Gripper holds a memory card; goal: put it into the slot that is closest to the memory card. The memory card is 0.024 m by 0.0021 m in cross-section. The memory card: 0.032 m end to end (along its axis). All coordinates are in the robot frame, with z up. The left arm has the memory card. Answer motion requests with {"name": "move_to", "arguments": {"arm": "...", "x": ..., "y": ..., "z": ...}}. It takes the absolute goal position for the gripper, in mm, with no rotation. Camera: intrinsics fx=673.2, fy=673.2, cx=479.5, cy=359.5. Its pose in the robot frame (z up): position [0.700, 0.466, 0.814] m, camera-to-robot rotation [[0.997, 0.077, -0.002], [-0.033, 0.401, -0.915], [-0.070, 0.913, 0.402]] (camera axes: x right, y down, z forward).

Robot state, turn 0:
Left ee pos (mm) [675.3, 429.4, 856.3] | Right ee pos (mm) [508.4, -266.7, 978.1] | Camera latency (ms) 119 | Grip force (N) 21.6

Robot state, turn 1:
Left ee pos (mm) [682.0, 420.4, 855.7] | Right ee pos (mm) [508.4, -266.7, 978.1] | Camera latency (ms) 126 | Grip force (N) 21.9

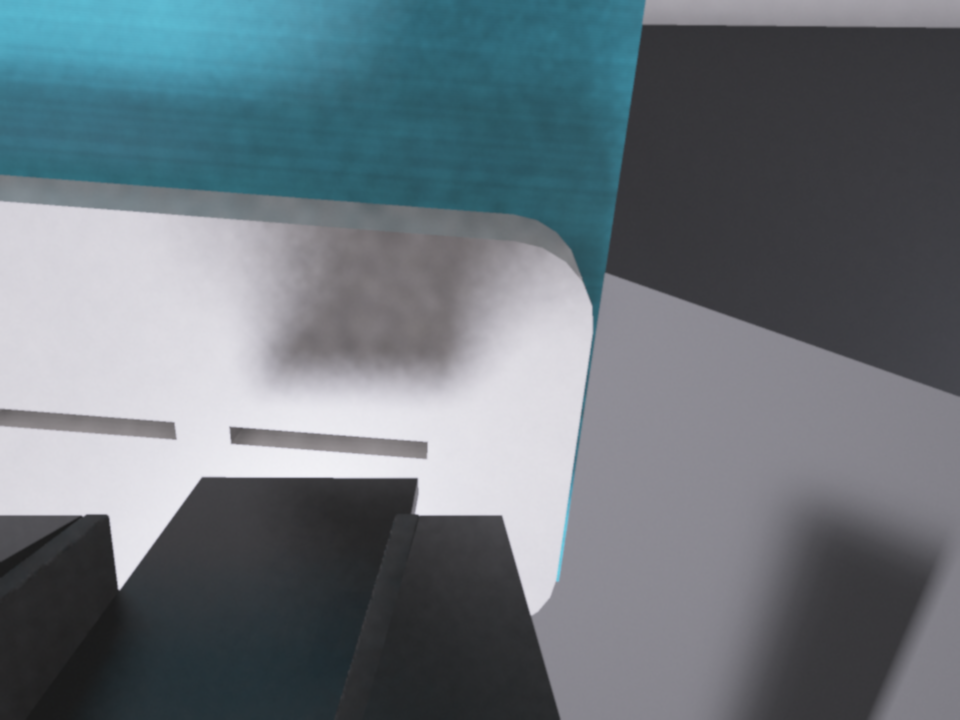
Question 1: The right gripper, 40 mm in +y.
{"name": "move_to", "arguments": {"arm": "right", "x": 508.4, "y": -226.7, "z": 978.1}}

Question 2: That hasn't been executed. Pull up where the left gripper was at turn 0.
[675.3, 429.4, 856.3]

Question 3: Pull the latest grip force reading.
21.9 N
